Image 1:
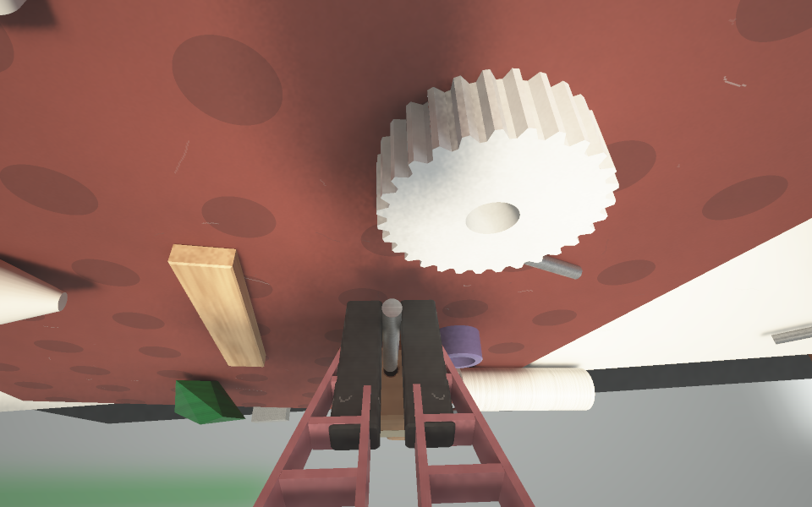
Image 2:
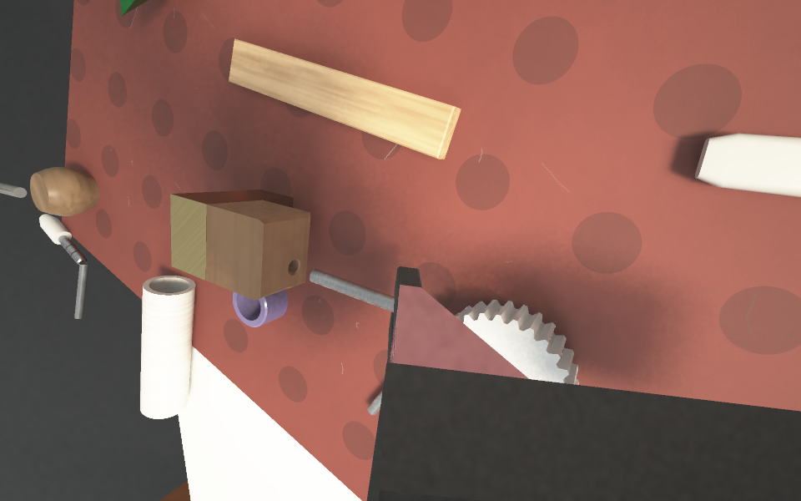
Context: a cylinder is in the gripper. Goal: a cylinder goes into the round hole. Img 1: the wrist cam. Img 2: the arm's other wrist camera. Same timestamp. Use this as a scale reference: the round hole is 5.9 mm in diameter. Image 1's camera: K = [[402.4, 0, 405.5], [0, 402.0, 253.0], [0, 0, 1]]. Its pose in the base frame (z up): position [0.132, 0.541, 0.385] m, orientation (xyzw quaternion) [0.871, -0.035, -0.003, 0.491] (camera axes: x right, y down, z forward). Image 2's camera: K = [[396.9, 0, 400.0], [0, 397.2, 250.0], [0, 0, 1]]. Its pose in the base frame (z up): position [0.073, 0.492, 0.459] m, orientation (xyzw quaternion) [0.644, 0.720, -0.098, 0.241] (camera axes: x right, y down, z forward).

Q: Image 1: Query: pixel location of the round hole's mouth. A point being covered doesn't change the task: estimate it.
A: (390, 368)

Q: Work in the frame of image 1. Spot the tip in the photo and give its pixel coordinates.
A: (390, 364)

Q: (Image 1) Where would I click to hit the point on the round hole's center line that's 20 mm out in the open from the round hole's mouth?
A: (390, 353)

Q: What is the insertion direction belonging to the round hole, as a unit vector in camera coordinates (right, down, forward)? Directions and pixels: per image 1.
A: [-0.03, 0.52, 0.85]

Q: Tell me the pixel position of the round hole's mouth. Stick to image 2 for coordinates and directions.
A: (294, 267)

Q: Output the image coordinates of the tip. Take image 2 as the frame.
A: (314, 275)

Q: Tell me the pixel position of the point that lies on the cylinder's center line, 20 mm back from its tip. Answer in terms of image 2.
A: (356, 290)

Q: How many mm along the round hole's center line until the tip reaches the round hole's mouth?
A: 11.7 mm

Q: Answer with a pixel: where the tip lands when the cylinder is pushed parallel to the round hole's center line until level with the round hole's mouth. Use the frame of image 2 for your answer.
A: (291, 267)

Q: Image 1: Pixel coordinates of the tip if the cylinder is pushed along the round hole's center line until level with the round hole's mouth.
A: (390, 373)

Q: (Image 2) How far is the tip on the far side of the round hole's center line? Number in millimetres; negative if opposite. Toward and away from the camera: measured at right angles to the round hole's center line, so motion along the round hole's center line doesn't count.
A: -1.7

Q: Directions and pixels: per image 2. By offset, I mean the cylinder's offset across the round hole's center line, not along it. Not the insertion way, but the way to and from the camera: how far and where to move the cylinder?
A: 1.7 mm farther from the camera

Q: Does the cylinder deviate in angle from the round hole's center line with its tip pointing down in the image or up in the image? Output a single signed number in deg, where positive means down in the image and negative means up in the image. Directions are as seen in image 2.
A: -0.8

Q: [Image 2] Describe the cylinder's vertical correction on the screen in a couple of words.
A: Move it up

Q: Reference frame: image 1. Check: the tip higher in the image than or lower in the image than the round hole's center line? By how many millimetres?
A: 1.8 mm lower

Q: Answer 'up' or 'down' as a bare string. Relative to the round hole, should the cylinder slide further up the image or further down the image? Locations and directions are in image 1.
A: up
